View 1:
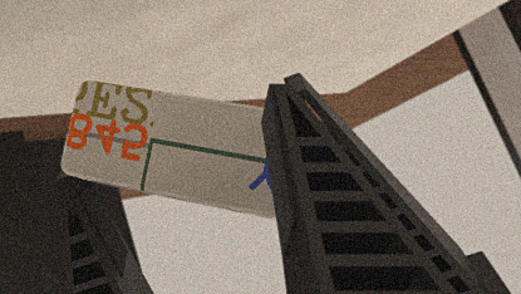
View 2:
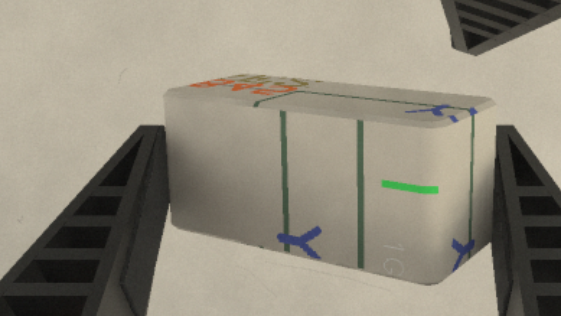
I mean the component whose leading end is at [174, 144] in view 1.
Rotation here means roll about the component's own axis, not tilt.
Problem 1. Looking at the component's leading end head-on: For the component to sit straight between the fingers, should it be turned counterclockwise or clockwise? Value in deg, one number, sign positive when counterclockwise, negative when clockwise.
29.7
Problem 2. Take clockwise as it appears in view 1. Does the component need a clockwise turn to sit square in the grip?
no
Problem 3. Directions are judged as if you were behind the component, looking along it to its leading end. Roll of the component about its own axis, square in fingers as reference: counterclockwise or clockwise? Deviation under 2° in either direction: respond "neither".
counterclockwise
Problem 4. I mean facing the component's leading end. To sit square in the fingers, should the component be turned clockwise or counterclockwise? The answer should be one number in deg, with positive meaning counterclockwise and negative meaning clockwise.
29.7
